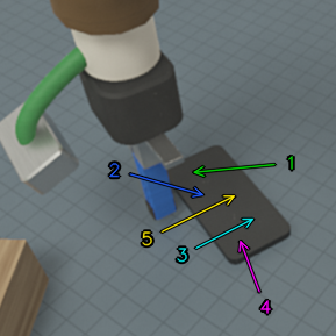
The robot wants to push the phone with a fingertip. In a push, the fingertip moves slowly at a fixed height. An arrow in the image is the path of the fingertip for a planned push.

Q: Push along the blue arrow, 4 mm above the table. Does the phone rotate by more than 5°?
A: Yes
